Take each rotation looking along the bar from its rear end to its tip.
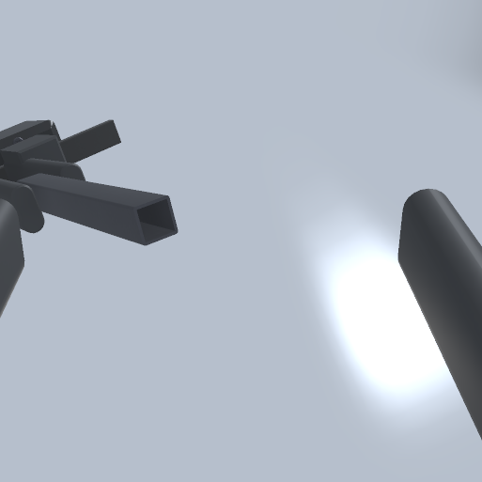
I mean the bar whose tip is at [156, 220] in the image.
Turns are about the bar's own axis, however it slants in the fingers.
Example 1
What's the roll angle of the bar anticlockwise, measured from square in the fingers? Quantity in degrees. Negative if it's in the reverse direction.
5

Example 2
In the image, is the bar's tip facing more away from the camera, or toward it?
toward
